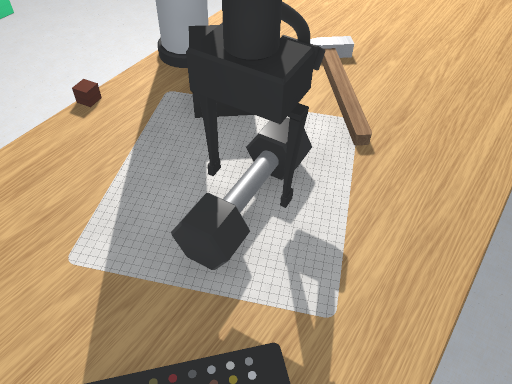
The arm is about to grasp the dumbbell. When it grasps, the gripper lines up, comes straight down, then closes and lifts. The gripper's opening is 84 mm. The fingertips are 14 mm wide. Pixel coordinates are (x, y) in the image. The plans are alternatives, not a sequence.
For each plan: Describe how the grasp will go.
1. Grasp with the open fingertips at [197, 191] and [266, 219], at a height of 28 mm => It swings in the fingers, since they grip too far from its center of mass.
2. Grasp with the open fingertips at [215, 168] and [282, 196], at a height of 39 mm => It slips out of the fingers as they lift.
